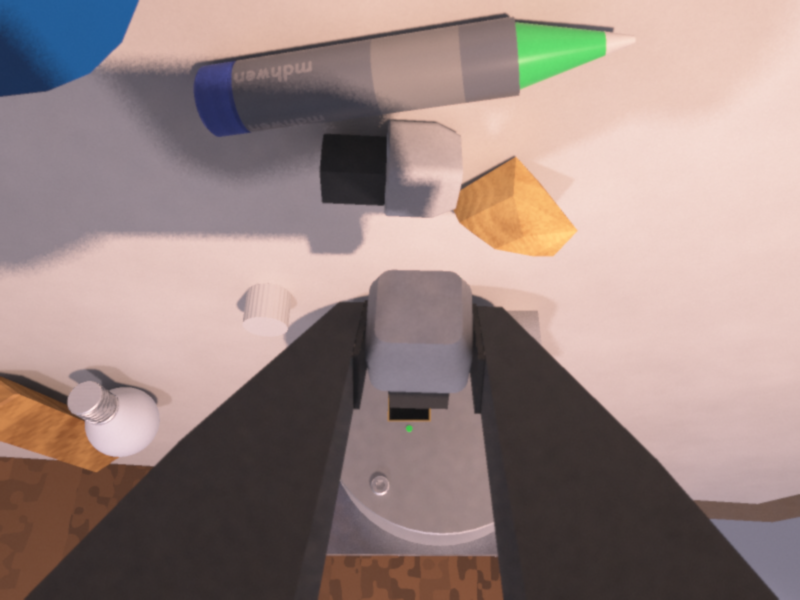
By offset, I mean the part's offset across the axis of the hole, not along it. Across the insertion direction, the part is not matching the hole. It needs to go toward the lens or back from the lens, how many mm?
Back from the lens, 17.9 mm.
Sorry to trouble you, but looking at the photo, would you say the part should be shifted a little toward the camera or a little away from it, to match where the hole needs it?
away
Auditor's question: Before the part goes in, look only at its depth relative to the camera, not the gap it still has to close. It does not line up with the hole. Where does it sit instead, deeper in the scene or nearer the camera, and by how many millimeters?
Nearer the camera, 17.9 mm
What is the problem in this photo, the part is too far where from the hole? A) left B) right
B
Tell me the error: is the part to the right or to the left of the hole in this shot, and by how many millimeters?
To the right, 3.0 millimeters
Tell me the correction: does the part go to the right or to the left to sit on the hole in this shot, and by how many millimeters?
To the left, 3.0 millimeters
